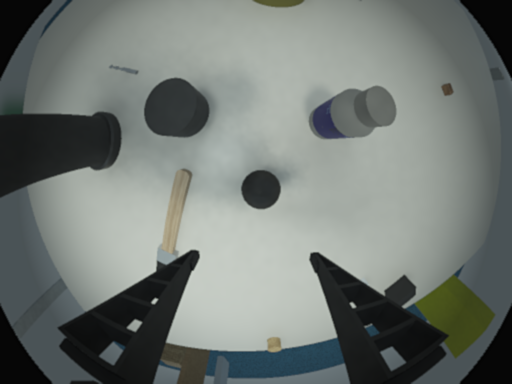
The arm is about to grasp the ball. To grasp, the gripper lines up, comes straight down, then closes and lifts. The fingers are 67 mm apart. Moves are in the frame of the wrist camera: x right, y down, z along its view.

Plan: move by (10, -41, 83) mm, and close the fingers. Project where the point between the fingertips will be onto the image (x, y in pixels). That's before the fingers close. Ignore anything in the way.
(264, 189)

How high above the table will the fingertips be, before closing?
26 mm

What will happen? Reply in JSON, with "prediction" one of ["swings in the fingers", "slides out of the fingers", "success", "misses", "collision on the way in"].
{"prediction": "success"}
